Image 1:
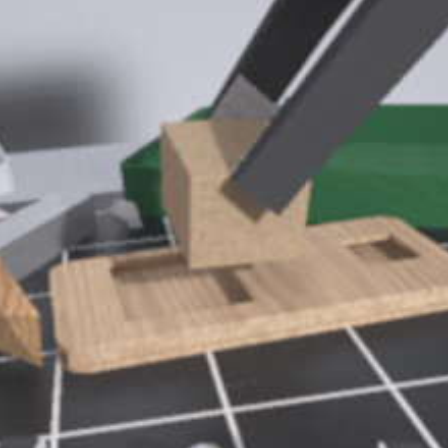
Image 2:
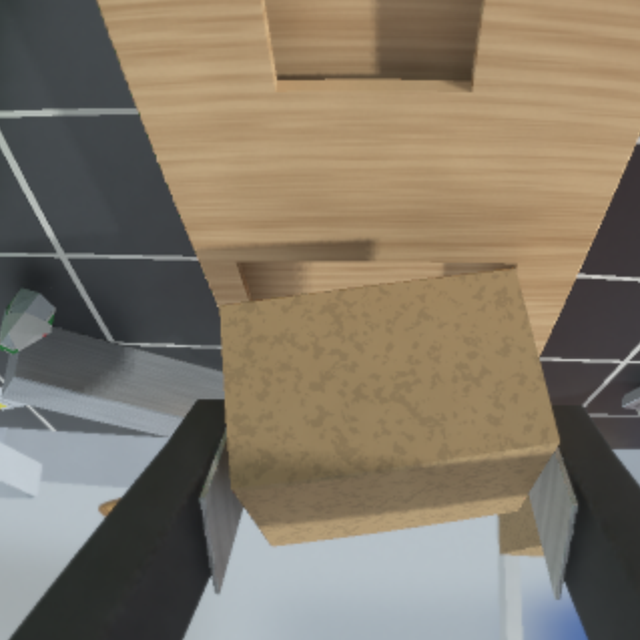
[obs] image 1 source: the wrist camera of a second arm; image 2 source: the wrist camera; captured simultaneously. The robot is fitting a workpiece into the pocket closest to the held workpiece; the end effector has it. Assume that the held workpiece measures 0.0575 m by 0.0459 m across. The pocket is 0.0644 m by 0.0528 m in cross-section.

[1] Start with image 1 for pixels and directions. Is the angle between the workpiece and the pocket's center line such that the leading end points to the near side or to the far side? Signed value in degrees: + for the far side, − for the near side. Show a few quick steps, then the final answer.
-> If it were straight, the workpiece would be seen about 70° from end-on
It's seen about 63° from end-on
Its tail end leans 70 - 63 = 7° to the near side, so its leading end points to the far side
So: 7

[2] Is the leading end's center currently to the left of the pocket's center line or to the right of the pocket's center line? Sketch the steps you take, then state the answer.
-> Leading end at (227, 231), pocket at (175, 280)
Gap along the axis ≈ 18.4 mm
Pushed straight in, it lands at (230, 271)
Its miss has a component of 55.0 px right
Scale that way ≈ 2.28 px/mm
Offset = 55.0 / 2.28 = 24.1 mm
So: right

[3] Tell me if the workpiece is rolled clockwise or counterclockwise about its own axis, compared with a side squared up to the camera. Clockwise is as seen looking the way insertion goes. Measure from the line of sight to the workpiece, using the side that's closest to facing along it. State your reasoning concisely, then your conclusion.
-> Across its leading end, its midline runs from (176, 235) to (277, 226)
Square to the camera, that would run from (175, 228) to (280, 233)
So it's rolled about 16° counterclockwise
So: counterclockwise

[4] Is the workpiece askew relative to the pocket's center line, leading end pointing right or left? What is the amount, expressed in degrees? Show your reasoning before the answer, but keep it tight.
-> Leading end at (227, 231)
30 mm back along its center line: (231, 162)
If it were straight, that would be at (223, 159)
The difference has a component of 6.5 px right
At about 2.49 px/mm, that's 6.5 / 2.49 = 2.6 mm
Its tail end leans asin(2.6 / 30) = 5° that way, so its leading end points left
So: 5 degrees left

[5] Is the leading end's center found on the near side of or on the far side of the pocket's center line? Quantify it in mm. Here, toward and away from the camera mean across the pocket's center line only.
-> 5.8 mm to the far side

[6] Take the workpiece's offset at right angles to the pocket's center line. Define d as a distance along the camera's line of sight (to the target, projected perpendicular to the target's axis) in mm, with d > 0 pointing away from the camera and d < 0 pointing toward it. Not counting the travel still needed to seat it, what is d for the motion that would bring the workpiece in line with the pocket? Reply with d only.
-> -5.8
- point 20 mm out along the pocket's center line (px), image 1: (171, 236)
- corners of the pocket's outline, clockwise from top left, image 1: (106, 263), (216, 246), (255, 301), (124, 322)
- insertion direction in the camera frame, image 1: [0.06, 0.84, 0.54]
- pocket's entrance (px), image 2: (377, 313)
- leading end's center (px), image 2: (371, 339)
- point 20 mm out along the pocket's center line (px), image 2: (376, 386)
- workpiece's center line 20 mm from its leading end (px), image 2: (384, 425)
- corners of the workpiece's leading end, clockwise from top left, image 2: (223, 304), (511, 268), (486, 366), (258, 397)
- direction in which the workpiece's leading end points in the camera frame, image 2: [-0.15, -0.88, 0.45]
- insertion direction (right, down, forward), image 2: [0.00, -0.92, 0.40]
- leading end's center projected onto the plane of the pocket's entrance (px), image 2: (372, 265)

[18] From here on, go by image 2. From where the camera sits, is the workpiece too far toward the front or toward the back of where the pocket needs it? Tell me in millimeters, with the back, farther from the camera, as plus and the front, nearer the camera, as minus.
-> -24.8 mm
